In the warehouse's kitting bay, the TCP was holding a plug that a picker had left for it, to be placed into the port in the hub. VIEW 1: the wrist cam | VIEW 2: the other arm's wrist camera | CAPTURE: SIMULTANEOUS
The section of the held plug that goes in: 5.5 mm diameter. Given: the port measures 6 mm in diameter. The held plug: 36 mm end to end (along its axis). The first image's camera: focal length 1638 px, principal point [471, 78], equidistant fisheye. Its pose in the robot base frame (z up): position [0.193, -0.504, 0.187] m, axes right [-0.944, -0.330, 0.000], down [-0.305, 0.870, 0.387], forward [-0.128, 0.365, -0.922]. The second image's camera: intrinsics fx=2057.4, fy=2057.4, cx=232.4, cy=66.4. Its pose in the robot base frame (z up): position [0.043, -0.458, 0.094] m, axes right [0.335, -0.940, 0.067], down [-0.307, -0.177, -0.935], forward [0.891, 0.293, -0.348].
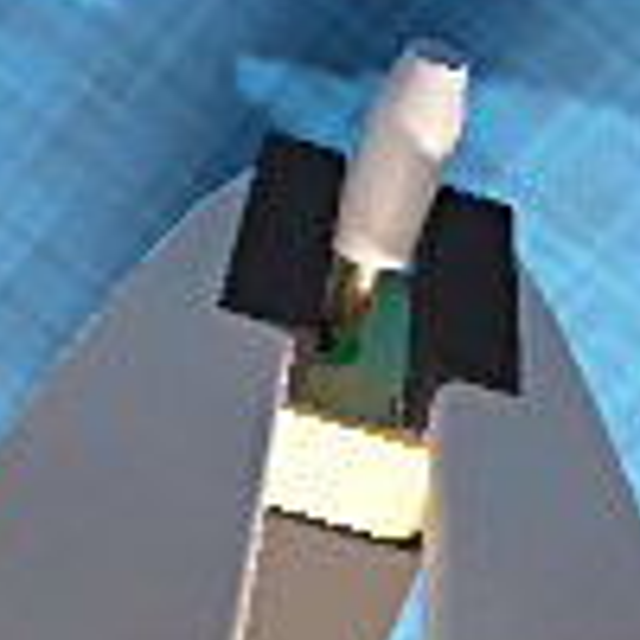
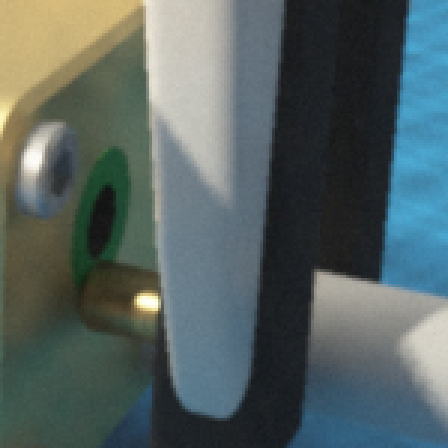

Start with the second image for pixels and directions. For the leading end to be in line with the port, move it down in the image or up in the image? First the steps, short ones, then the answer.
Leading end at [86, 292], port at [101, 221]
Gap along the axis ≈ 0.2 mm
Pushed straight in, it lands at [84, 291]
Its miss has a component of 72.4 px down in the image
Scale that way ≈ 13.09 px/mm
Offset = 72.4 / 13.09 = 5.5 mm
Answer: Up

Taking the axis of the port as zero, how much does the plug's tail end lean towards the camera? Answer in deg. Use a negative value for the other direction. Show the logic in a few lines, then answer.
Leading end at [86, 292]
20 mm back along its center line: [335, 347]
If it were straight, that would be at [335, 348]
The difference has a component of 0.3 px towards the camera
At about 2.99 px/mm, that's 0.3 / 2.99 = 0.1 mm
Its tail end leans asin(0.1 / 20) = 0° that way
Answer: 0

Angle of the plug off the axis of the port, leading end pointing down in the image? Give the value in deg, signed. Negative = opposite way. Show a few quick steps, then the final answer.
Leading end at [86, 292]
20 mm back along its center line: [335, 347]
If it were straight, that would be at [335, 348]
The difference has a component of 1.4 px up in the image
At about 13.67 px/mm, that's 1.4 / 13.67 = 0.1 mm
Its tail end leans asin(0.1 / 20) = 0° that way
Answer: 0
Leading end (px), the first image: [339, 320]
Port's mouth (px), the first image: [313, 336]
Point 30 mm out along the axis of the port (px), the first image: [393, 111]
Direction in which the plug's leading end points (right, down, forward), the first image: [-0.33, 0.87, 0.37]
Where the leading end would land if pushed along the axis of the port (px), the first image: [338, 321]

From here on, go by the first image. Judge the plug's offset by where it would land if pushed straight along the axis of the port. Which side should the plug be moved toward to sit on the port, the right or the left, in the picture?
left
